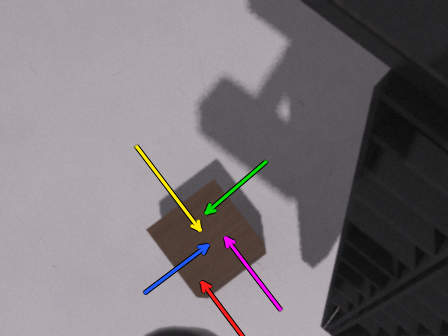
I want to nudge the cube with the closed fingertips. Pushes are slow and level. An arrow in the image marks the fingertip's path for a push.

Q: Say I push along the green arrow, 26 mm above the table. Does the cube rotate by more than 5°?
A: Yes
